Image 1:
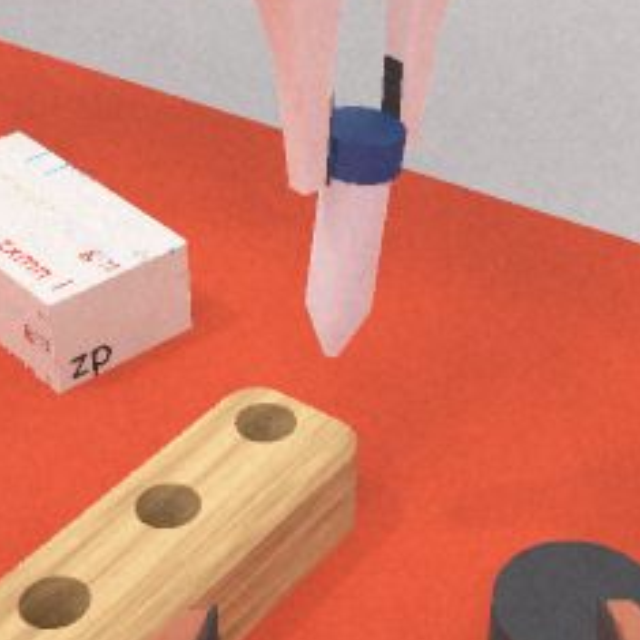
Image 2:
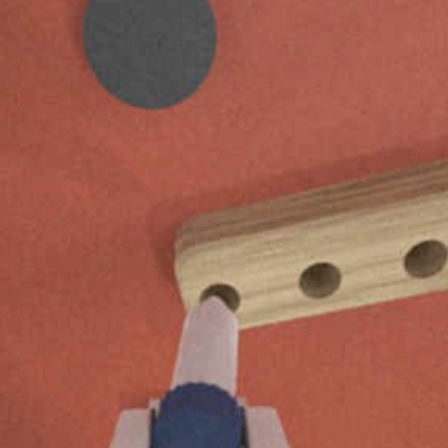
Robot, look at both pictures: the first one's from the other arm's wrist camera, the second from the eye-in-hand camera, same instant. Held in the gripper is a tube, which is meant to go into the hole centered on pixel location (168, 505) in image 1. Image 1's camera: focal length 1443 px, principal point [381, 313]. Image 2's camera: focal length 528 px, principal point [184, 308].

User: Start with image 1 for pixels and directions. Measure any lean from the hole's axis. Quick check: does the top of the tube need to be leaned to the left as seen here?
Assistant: Yes.
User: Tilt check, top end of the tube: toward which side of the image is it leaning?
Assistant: Right
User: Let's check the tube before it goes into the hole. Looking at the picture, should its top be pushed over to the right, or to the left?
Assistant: Left
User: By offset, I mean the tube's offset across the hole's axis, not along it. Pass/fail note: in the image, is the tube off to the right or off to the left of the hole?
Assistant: Off to the right
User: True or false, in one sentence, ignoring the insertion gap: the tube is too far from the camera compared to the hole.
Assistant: True, it is too far from the camera.
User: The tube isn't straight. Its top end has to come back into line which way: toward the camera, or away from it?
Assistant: toward
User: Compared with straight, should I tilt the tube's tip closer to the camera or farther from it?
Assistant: Farther from the camera.
